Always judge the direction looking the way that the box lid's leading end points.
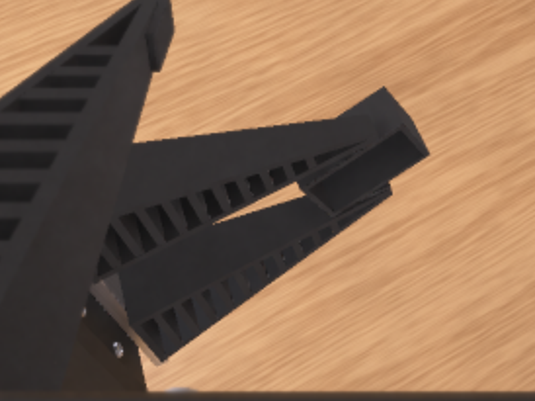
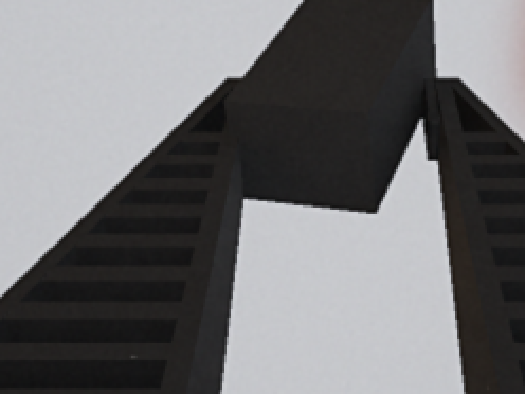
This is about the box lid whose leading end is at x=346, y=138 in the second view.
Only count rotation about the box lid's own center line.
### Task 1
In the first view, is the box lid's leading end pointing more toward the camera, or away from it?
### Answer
Toward

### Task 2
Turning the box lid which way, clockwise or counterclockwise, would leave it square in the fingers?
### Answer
Counterclockwise
